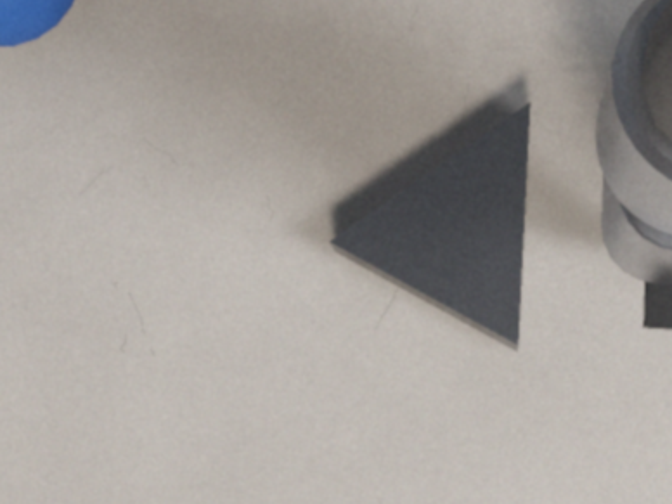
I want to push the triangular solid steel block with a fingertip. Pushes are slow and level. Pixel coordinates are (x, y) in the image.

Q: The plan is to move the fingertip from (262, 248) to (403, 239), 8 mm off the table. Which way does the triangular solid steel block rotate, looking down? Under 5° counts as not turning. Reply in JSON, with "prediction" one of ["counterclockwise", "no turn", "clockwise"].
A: {"prediction": "no turn"}
